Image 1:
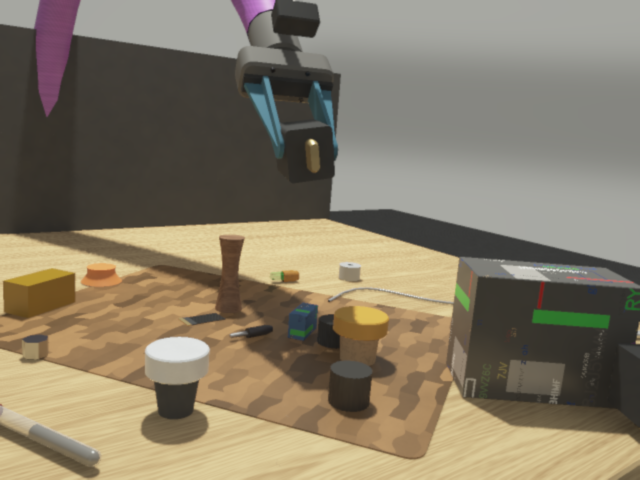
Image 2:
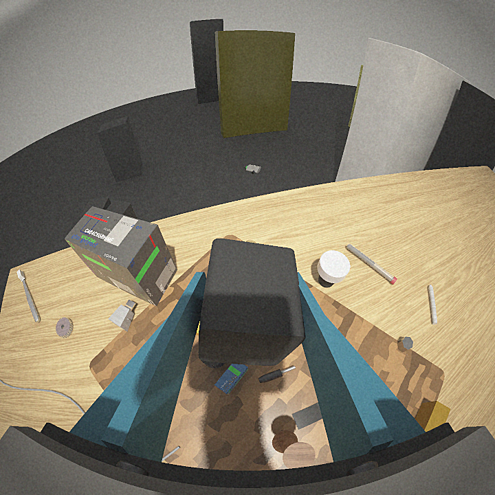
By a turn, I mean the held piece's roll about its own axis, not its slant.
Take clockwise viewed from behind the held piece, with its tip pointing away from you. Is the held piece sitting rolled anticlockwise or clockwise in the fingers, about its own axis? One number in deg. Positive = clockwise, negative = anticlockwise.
10

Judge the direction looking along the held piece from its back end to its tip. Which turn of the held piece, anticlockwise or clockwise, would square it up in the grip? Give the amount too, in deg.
anticlockwise, 10°

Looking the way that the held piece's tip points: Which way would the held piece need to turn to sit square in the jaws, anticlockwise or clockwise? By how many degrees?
anticlockwise, 10°
